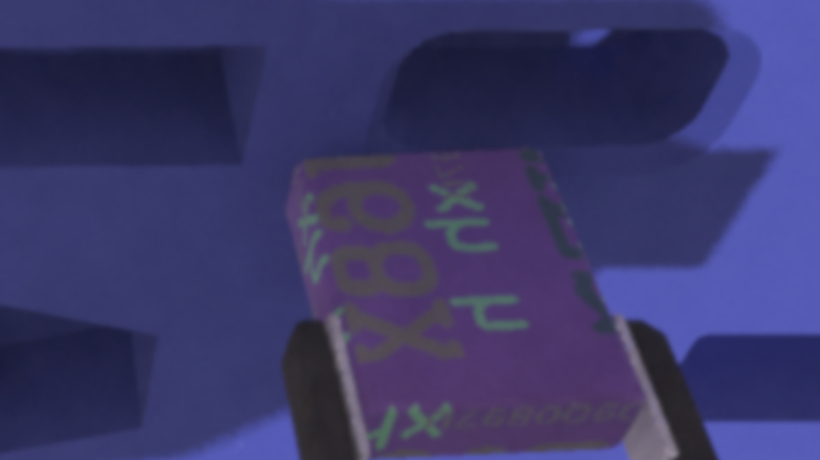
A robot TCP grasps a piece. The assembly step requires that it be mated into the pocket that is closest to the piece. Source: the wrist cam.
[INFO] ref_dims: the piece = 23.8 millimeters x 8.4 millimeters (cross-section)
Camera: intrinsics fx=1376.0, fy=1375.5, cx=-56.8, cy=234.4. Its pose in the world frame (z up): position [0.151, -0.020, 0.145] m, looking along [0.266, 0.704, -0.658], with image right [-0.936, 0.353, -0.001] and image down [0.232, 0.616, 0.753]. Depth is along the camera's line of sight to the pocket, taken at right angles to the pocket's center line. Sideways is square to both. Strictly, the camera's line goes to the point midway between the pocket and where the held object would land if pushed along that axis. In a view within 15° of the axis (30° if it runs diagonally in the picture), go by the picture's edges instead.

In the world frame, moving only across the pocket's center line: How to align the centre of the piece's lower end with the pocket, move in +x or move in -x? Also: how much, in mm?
-x, 14.1 mm
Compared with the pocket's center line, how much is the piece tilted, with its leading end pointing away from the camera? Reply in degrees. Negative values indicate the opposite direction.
-1
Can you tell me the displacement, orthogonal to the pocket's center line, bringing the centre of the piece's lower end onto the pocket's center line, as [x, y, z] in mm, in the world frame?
[-14.1, -4.9, 0.0]
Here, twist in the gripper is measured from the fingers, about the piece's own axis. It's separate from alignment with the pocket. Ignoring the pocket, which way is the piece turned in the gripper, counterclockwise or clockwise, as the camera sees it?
It's turned counterclockwise in the gripper.
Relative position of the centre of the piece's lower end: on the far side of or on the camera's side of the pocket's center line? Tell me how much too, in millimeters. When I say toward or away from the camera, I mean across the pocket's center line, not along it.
far side, 2.8 mm
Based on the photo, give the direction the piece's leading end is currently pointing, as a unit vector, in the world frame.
[0.02, -0.01, -1.00]
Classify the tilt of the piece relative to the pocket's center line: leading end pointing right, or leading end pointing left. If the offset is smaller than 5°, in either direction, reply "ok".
ok
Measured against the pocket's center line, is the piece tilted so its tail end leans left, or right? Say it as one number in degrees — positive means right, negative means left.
1
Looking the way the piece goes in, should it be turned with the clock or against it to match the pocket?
With it
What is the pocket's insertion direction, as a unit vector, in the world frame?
[0.00, 0.00, -1.00]
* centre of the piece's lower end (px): (410, 179)
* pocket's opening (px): (558, 105)
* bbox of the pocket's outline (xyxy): [377, 43, 755, 162]
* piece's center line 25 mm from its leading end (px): (481, 388)
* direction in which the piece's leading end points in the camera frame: [-0.03, -0.75, 0.66]
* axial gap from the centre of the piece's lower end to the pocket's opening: 0.4 mm
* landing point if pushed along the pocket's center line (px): (409, 176)
